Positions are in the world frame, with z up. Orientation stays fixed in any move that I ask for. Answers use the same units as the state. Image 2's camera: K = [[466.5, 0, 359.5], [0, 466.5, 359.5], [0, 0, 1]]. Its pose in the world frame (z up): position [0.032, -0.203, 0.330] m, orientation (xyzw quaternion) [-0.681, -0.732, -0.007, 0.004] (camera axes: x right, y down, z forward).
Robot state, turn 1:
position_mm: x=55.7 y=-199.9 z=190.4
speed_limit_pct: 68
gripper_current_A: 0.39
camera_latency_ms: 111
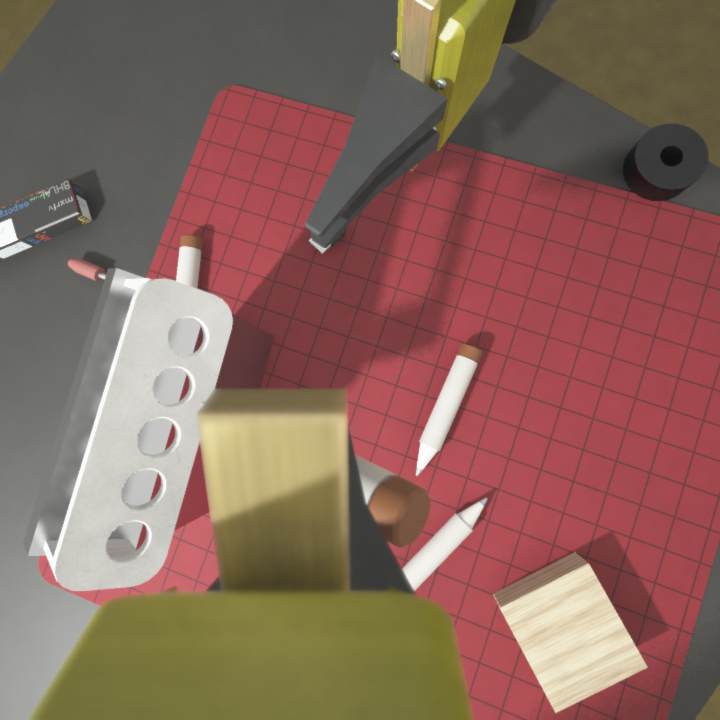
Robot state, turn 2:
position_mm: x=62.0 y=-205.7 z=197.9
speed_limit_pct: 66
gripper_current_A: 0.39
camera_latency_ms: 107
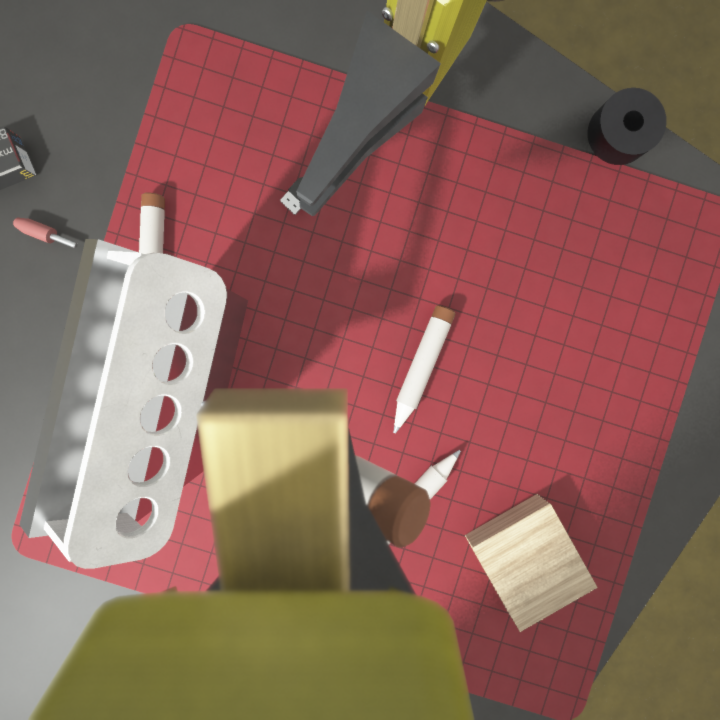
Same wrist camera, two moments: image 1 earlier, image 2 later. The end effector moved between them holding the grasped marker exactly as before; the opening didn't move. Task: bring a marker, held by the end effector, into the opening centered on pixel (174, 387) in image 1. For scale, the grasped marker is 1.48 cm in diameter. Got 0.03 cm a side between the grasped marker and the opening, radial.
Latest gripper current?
0.39 A
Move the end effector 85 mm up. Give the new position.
x=62.0 y=-205.7 z=282.9
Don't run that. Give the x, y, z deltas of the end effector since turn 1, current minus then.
x=6.3 y=-5.8 z=7.5
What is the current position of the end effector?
x=62.0 y=-205.7 z=197.9
